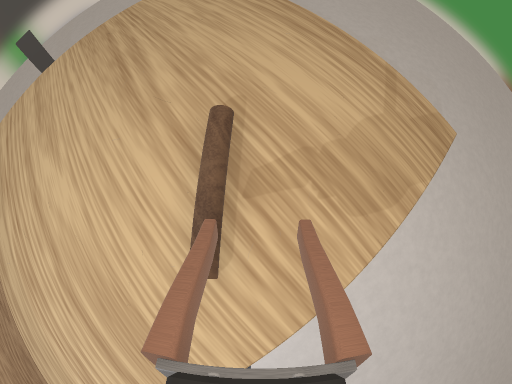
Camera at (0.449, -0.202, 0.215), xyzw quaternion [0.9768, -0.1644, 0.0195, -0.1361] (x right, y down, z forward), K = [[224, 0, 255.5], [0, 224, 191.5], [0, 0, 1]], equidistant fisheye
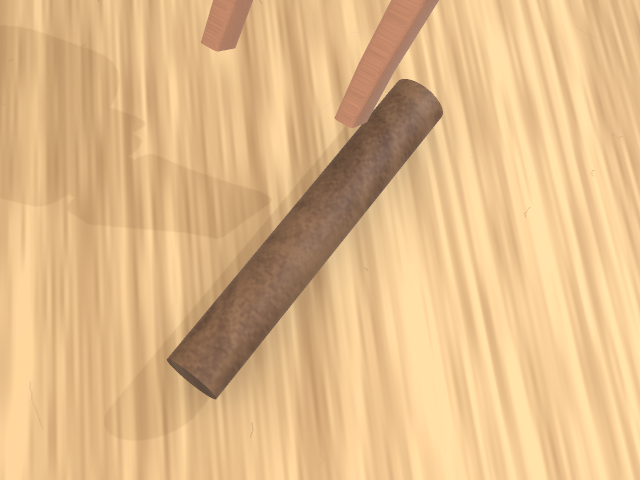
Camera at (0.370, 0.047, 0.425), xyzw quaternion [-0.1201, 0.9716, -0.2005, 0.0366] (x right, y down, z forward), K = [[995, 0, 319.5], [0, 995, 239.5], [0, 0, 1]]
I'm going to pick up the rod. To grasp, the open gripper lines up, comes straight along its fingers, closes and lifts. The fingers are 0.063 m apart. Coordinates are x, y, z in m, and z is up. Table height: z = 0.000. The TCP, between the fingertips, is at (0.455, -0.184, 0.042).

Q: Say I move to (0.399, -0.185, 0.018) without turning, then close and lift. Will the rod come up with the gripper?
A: Yes
